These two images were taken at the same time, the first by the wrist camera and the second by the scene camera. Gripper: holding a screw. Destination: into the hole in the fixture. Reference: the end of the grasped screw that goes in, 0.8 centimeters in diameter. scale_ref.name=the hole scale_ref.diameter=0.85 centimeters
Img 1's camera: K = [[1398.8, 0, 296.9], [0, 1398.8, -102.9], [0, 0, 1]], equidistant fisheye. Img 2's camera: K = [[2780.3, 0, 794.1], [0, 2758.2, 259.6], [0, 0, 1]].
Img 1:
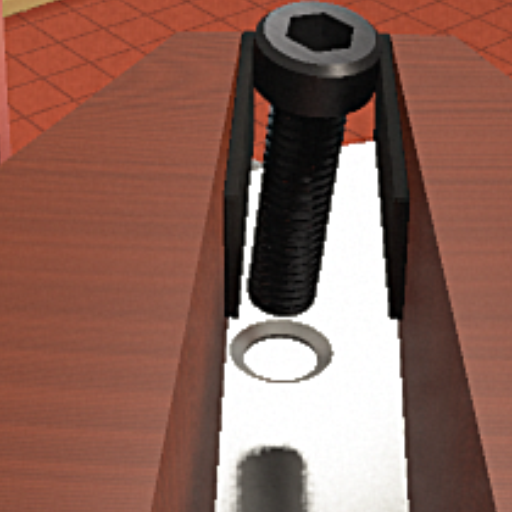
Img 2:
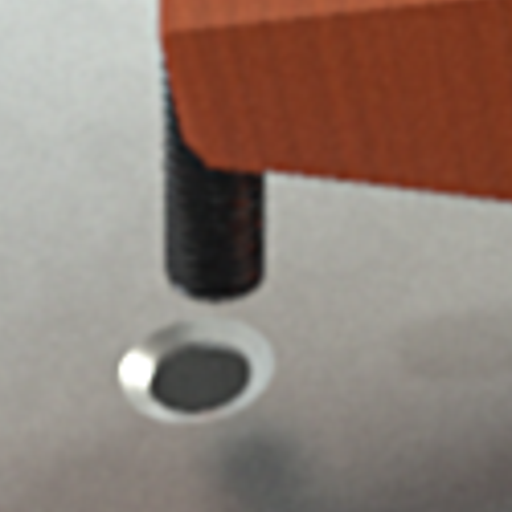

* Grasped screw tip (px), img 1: [281, 294]
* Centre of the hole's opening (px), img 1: [281, 350]
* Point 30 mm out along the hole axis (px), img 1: [290, 128]
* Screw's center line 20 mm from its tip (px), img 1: [301, 155]
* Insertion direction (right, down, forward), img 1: [-0.04, 0.94, 0.35]
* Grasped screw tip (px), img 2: [215, 275]
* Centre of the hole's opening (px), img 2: [198, 369]
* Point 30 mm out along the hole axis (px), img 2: [138, 83]
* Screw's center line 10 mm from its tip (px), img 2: [215, 172]
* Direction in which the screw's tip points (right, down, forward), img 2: [-0.12, 0.79, 0.60]
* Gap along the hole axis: 10 mm
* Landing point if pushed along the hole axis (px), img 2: [234, 367]
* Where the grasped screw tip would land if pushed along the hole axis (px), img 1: [278, 366]
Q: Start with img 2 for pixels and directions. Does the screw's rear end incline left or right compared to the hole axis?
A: Right
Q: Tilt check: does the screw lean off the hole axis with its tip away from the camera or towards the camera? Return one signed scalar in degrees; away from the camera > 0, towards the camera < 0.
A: -3
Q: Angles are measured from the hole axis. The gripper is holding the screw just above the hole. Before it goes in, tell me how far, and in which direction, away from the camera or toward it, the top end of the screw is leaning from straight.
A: 3 degrees, away from the camera
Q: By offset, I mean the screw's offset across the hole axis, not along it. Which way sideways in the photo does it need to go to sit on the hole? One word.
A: left
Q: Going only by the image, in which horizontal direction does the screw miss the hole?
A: Rightward
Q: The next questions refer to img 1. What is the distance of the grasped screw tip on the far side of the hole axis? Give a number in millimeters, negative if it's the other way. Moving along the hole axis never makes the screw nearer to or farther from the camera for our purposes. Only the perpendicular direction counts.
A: -3
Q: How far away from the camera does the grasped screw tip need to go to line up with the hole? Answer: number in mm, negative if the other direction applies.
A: 3
